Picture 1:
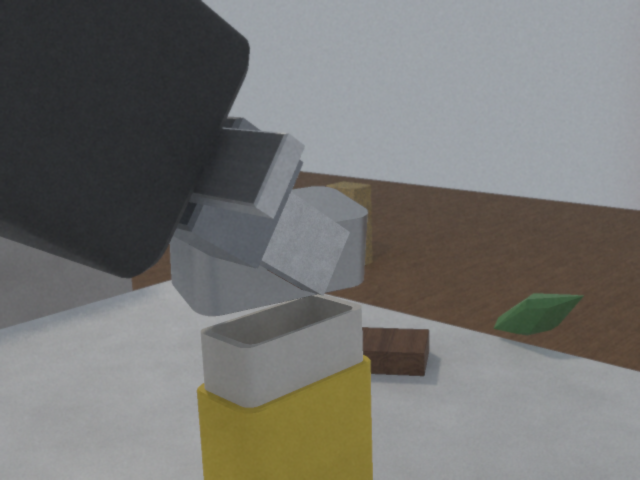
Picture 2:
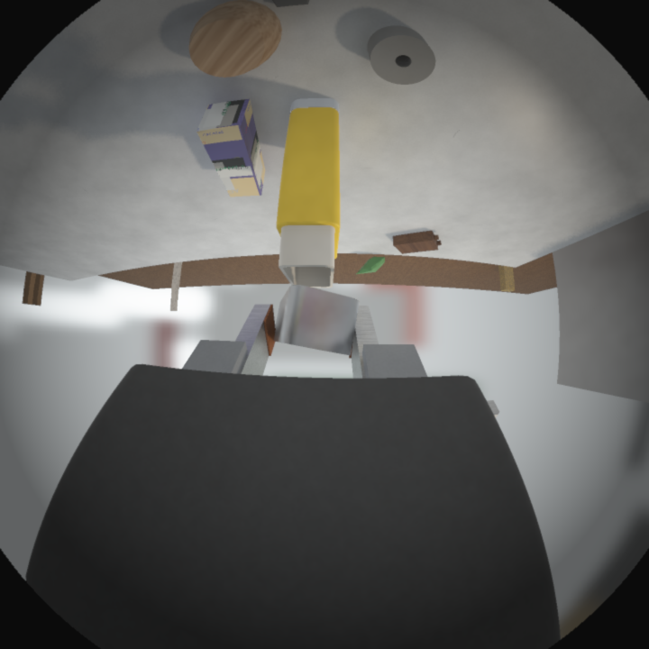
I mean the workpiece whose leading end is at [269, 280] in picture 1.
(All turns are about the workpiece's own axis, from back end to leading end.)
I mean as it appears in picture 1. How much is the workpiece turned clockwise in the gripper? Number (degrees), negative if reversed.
16
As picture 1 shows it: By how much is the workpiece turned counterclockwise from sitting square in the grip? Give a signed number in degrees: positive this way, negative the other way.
-16
